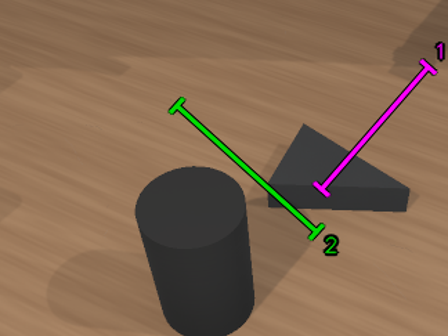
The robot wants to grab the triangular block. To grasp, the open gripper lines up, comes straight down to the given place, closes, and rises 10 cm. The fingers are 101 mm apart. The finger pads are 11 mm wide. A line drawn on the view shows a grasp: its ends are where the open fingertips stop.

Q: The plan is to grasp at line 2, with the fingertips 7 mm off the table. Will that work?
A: No
